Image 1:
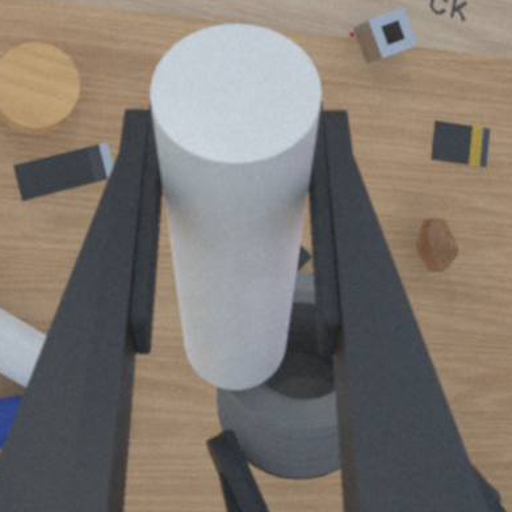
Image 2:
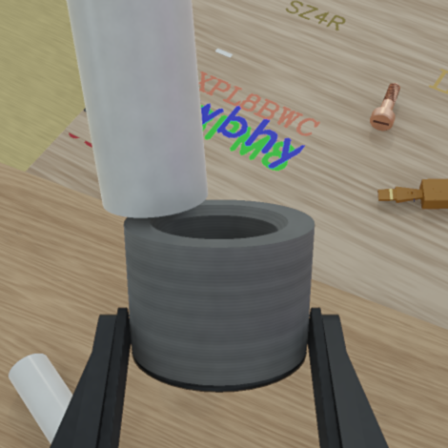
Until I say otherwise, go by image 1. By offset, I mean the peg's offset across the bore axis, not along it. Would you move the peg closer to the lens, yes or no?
No

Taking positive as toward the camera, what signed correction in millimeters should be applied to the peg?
-1.9 mm

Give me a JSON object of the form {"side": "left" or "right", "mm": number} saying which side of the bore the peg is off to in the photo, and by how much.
{"side": "left", "mm": 15.3}

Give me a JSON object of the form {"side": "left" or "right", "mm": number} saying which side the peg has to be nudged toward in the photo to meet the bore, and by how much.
{"side": "right", "mm": 15.3}

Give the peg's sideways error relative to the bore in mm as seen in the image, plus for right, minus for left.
-15.3 mm

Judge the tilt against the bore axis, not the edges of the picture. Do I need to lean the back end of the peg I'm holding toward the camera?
No.

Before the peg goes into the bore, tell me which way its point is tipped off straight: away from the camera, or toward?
Away
